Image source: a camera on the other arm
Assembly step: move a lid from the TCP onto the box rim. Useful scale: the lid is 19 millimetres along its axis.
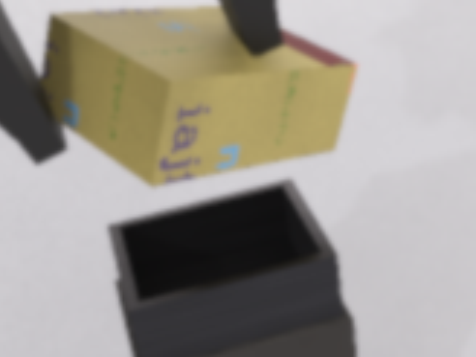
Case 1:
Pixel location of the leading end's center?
(188, 128)

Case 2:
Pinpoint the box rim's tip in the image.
(215, 238)

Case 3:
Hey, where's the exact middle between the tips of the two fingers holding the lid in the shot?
(153, 89)

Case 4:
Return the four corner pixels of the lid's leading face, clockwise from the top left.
(37, 107), (216, 85), (334, 151), (151, 188)

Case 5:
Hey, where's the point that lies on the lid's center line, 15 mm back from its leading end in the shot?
(202, 57)

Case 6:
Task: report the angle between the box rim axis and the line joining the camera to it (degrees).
56 degrees

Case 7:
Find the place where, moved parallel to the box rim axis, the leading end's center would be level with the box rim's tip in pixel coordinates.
(207, 226)

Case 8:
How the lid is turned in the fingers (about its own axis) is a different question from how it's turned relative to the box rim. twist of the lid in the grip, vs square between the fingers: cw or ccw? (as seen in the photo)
ccw

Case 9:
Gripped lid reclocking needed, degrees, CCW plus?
-28°

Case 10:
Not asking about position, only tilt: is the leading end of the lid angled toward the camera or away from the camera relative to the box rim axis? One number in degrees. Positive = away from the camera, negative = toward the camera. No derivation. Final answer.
-4

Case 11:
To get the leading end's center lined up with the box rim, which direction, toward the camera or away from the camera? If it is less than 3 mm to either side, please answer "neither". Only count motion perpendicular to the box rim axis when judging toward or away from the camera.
toward

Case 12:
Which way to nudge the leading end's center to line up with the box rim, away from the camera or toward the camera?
toward

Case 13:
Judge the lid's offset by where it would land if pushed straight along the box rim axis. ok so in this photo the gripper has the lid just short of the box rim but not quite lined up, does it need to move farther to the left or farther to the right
farther to the right

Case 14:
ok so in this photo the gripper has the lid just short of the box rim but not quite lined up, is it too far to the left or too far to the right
too far to the left

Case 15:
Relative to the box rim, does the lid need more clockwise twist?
Yes.

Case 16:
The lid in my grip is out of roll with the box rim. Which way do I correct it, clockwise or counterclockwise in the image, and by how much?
Clockwise, by 29°.

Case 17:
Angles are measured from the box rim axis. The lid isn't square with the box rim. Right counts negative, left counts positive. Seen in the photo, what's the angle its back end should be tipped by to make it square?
20°

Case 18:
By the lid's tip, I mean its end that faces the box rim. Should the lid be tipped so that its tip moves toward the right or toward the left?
Its tip should move toward the right.
